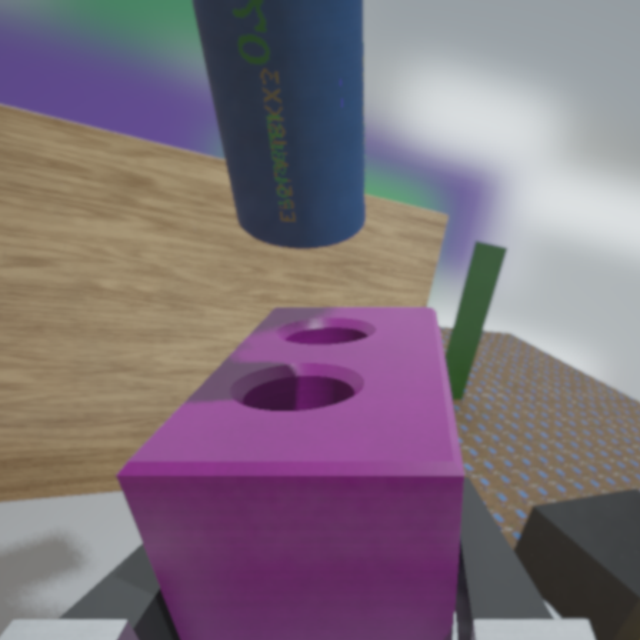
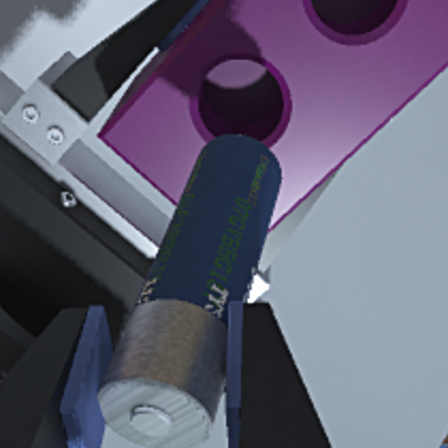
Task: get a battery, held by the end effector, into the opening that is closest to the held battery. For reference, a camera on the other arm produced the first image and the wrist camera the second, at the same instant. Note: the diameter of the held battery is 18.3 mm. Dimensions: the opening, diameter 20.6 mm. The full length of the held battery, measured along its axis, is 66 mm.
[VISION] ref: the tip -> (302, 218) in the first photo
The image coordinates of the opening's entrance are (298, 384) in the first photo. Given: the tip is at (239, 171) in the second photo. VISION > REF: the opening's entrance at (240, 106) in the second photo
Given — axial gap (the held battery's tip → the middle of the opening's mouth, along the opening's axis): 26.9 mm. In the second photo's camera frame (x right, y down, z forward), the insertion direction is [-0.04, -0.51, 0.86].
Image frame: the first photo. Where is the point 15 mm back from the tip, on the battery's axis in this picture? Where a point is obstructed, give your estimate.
(288, 88)

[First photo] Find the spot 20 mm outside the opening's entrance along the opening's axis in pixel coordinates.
(282, 265)

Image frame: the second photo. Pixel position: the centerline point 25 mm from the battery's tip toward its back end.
(212, 247)

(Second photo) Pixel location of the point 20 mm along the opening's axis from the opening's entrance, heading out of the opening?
(239, 129)

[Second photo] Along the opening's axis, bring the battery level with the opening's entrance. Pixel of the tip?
(241, 135)

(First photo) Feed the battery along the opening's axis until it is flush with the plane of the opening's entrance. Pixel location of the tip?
(321, 394)

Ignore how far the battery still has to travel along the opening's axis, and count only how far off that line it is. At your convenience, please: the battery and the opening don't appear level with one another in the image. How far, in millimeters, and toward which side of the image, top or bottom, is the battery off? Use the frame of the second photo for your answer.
Toward the bottom, 7.0 mm

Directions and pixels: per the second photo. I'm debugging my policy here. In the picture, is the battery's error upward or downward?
Downward

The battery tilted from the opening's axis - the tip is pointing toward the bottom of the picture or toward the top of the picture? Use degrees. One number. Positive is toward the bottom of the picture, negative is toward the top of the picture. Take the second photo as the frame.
-16.5

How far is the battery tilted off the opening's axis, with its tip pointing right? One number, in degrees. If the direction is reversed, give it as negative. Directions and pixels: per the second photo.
11.4

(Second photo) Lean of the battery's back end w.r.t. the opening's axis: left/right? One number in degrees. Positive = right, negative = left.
-11.4

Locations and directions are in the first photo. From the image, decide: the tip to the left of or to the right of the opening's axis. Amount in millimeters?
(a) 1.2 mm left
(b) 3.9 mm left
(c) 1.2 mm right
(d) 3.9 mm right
d

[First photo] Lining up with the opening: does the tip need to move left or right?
Left

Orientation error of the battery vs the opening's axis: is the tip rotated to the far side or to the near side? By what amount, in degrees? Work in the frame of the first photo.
20.2° to the far side
